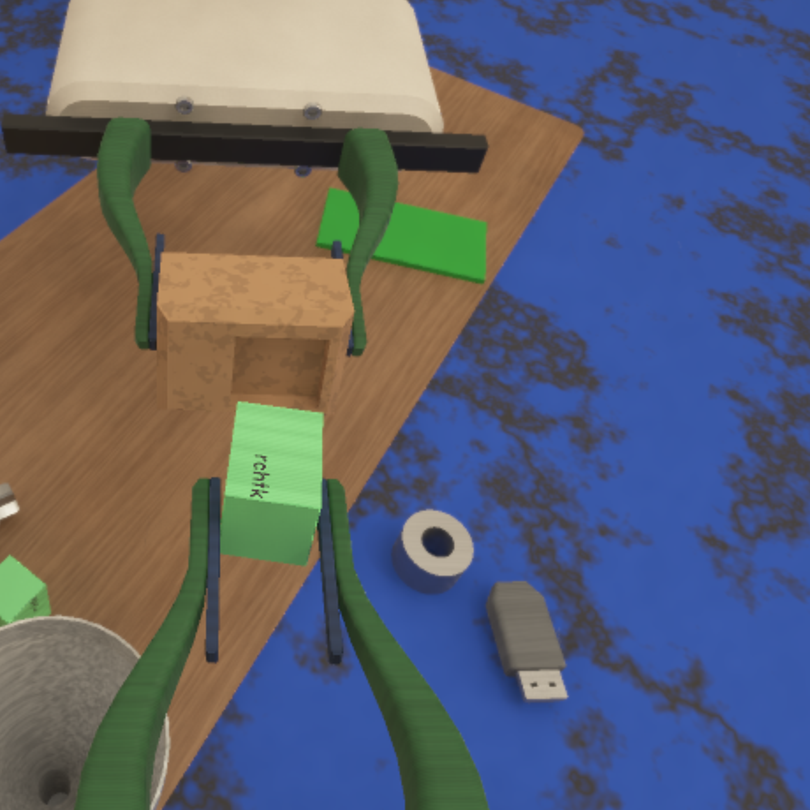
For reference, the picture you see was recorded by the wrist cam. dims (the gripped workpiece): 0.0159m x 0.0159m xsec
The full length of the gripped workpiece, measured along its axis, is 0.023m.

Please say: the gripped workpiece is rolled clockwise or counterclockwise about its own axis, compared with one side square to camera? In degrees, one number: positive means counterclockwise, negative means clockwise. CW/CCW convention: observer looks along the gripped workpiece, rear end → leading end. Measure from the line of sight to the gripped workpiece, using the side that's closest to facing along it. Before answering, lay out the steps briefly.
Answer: Across its leading end, its midline runs from (233,430) to (316,442)
Square to the camera, that would run from (233,432) to (316,440)
So it's rolled about 4° clockwise
Answer: -4

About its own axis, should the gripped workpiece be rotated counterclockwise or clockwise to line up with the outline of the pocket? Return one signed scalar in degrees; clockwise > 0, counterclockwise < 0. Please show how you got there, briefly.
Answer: Across its leading end, its midline runs from (233,430) to (316,442)
Matched to the pocket, that would run from (233,431) to (316,441)
So it's rolled about 2° clockwise
Answer: -2

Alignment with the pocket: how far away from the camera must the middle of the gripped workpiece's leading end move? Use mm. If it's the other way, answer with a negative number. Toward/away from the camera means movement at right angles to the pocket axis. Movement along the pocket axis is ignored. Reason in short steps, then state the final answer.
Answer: Leading end at (274,436), pocket at (278,373)
Gap along the axis ≈ 23.6 mm
Pushed straight in, it lands at (268,356)
Its miss has a component of 18.1 px toward the camera
Scale that way ≈ 3.48 px/mm
Offset = 18.1 / 3.48 = 5.2 mm
Answer: 5.2

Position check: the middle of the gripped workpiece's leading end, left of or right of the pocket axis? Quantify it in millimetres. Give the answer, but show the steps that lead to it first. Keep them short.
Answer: Leading end at (274,436), pocket at (278,373)
Gap along the axis ≈ 23.6 mm
Pushed straight in, it lands at (268,356)
Its miss has a component of 8.8 px left
Scale that way ≈ 4.64 px/mm
Offset = 8.8 / 4.64 = 1.9 mm
Answer: left, 1.9 mm

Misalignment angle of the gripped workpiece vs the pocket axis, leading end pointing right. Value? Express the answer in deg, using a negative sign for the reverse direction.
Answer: 7

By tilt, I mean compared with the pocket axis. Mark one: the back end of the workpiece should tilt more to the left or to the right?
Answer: right

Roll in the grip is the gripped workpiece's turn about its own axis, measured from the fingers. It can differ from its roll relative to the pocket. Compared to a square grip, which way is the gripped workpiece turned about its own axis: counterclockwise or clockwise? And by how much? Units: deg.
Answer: clockwise, 5°

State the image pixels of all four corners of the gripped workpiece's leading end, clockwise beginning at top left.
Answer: (237,400), (322,412), (309,470), (229,459)

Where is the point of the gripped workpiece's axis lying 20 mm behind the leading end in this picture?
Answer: (268,518)

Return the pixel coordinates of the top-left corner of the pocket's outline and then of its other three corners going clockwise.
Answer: (235,336), (330,339), (318,408), (229,405)

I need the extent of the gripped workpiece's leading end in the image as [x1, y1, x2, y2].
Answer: [229, 400, 322, 470]

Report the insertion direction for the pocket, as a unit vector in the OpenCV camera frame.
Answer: [-0.01, -0.64, 0.77]

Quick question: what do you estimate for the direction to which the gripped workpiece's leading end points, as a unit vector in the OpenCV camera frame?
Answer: [0.11, -0.61, 0.78]

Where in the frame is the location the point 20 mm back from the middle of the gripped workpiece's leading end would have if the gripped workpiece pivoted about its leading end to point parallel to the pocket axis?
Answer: (281,520)

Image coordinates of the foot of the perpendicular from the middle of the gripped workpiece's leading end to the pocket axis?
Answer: (286,454)
